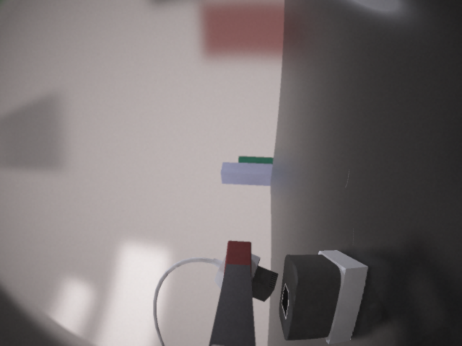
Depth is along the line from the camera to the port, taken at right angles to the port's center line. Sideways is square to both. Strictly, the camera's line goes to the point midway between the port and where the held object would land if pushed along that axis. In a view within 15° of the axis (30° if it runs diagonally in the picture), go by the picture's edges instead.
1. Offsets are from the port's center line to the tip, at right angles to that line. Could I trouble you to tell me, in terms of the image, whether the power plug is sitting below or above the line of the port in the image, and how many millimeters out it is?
Above, 8.1 mm
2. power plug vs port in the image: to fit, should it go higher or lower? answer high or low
low
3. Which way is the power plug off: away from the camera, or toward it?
away
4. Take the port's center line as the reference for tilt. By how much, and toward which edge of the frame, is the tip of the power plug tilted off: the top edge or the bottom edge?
20° toward the bottom edge
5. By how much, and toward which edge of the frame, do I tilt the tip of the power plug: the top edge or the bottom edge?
20° toward the top edge
